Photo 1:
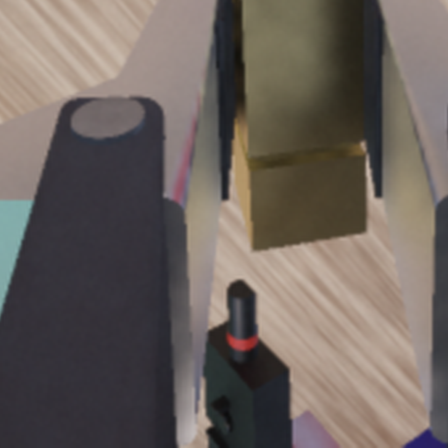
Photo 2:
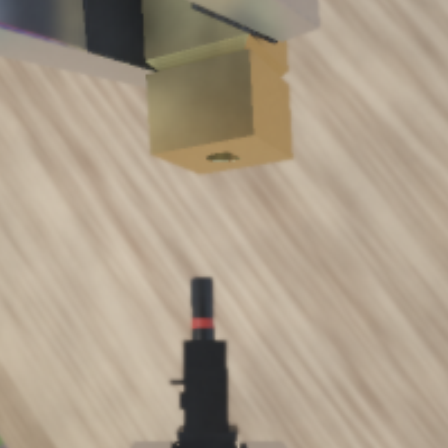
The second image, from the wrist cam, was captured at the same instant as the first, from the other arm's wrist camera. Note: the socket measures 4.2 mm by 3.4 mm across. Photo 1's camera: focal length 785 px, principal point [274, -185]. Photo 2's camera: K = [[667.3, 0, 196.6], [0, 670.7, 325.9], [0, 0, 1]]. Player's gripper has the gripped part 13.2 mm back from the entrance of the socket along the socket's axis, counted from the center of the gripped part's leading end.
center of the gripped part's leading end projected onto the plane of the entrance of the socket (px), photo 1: [237, 185]
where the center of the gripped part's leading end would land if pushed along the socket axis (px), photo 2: [199, 173]
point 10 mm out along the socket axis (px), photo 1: [300, 288]
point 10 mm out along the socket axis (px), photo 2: [228, 244]
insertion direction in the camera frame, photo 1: [-0.03, -0.99, -0.13]
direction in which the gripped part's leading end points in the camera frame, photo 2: [-0.02, -1.00, 0.04]

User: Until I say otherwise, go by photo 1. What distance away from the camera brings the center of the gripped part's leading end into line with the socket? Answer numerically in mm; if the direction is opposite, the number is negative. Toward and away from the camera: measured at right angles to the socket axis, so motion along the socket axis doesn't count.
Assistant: -4.5
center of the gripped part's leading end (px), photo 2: [204, 278]

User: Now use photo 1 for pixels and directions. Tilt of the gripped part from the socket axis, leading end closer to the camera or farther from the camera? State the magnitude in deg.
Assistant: 3° farther

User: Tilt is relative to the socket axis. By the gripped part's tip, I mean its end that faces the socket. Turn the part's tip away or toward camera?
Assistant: toward

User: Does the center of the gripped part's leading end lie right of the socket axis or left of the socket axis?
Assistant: left

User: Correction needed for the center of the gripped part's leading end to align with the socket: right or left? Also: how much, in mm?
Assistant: 6.8 mm right
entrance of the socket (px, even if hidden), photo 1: [297, 206]

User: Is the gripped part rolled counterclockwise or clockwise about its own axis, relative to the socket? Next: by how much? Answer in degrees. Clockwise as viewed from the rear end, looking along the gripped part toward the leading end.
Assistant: Hard to tell from this view: probably between 44° clockwise and 16° clockwise. I'd look again from closer, or from another side.
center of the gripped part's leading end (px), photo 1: [241, 288]
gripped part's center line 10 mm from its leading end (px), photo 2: [206, 357]
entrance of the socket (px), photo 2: [224, 157]
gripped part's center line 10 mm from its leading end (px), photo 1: [245, 367]
